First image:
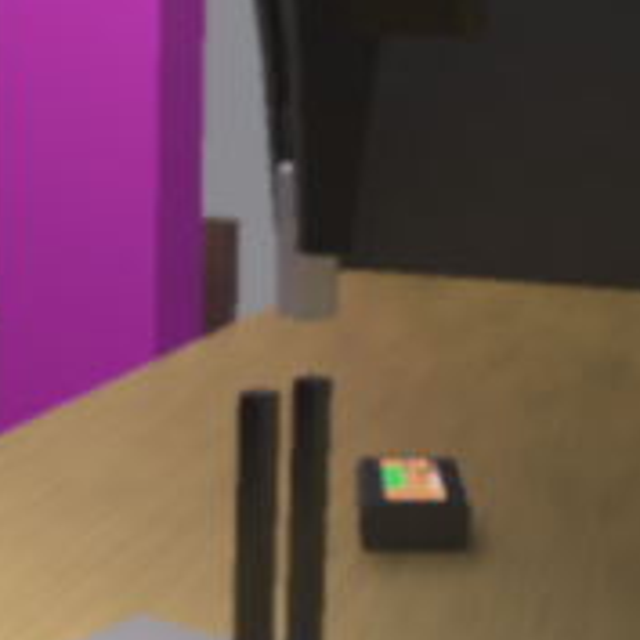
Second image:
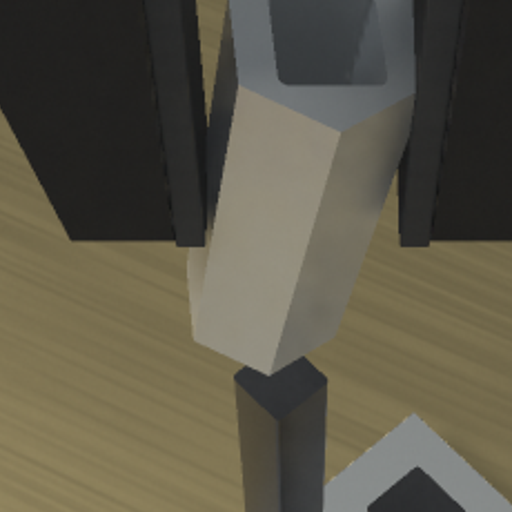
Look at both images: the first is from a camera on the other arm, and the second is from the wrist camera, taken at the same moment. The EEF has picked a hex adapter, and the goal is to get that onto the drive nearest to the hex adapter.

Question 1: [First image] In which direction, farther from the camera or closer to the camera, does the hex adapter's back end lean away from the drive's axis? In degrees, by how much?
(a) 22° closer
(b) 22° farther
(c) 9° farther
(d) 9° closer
d
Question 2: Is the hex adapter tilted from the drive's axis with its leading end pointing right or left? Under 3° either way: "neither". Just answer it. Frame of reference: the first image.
neither
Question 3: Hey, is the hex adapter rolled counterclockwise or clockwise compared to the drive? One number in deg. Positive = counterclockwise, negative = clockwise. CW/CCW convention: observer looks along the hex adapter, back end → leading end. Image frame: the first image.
-35
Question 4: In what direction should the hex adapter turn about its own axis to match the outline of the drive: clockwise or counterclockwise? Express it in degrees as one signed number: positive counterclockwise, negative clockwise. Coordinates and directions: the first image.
+35
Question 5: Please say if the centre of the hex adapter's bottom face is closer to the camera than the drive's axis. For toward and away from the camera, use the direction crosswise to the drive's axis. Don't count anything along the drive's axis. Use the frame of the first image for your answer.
No
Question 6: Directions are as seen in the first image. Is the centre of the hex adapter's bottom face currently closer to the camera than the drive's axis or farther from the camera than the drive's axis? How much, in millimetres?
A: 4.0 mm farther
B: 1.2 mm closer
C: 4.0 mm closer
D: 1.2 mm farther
D
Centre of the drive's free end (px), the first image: [312, 378]
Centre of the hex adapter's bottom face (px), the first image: [308, 313]
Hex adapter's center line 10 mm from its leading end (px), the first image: [308, 269]
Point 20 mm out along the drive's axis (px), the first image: [315, 286]
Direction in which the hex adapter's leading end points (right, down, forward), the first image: [-0.08, 0.94, 0.32]
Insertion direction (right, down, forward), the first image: [-0.07, 0.99, 0.16]
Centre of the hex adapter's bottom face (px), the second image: [260, 303]
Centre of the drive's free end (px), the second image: [280, 378]
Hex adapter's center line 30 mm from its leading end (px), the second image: [322, 61]
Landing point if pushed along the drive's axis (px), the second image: [264, 389]
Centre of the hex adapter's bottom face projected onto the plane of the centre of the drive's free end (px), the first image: [306, 377]
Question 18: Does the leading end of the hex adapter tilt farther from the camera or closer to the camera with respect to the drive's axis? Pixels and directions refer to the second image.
Farther
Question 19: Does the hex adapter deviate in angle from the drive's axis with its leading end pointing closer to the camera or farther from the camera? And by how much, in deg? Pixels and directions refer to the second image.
Farther, 4°
